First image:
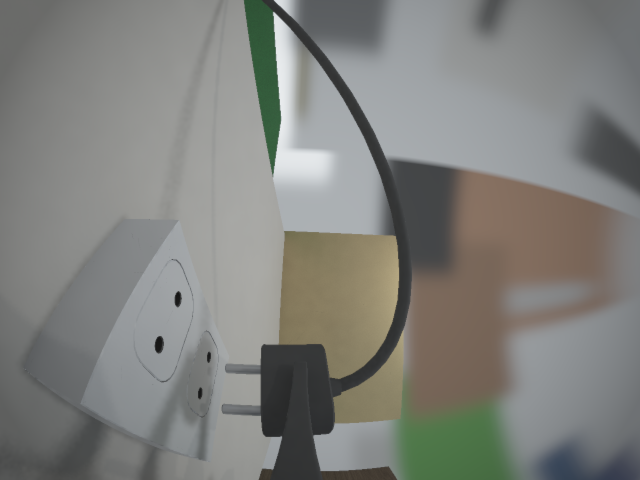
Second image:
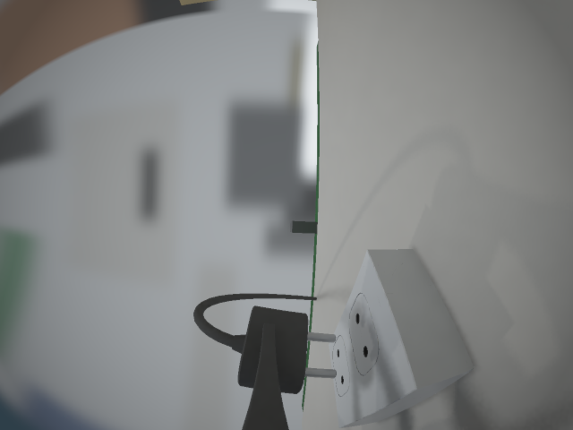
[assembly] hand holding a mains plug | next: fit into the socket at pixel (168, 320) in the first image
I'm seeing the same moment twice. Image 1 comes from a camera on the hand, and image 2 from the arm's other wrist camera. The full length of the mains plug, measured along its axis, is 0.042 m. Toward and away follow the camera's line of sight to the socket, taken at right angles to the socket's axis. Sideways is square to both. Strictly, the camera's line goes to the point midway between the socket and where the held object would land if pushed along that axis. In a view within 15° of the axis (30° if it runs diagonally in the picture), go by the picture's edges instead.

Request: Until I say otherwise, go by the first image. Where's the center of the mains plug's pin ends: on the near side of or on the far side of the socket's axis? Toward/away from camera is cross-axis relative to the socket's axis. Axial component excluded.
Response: far side

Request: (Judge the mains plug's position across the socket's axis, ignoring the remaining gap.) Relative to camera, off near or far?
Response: Far

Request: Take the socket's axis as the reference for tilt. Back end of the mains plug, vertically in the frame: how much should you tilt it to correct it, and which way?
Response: 4°, down

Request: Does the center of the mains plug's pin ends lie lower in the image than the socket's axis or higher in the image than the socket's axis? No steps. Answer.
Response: lower

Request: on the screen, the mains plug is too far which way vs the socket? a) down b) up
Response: a

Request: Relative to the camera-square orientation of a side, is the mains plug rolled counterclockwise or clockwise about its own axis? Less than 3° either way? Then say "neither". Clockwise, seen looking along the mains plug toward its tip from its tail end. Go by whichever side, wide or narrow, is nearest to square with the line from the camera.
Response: clockwise

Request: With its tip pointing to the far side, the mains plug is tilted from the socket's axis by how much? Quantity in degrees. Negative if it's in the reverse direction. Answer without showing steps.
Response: -6

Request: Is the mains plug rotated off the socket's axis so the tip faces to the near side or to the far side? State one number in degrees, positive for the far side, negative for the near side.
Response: -6
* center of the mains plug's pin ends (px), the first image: [223, 387]
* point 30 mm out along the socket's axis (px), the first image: [255, 331]
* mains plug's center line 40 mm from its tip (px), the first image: [320, 388]
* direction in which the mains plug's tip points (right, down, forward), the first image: [-0.98, -0.03, -0.17]
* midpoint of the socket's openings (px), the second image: [340, 366]
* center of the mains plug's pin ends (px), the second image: [335, 355]
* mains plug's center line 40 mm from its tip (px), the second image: [250, 345]
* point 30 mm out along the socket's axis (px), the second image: [291, 368]
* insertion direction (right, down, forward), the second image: [1.00, 0.04, 0.04]
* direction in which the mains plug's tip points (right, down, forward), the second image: [0.99, 0.16, -0.01]
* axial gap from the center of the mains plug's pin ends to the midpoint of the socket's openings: 12.5 mm
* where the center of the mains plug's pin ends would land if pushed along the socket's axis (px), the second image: [360, 353]
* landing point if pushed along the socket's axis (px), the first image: [196, 383]

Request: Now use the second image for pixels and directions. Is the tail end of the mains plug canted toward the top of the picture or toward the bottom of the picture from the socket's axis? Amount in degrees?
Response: up, 7°

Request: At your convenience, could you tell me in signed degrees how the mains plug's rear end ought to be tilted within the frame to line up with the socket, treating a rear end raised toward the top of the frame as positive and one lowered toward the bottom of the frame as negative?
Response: -7°
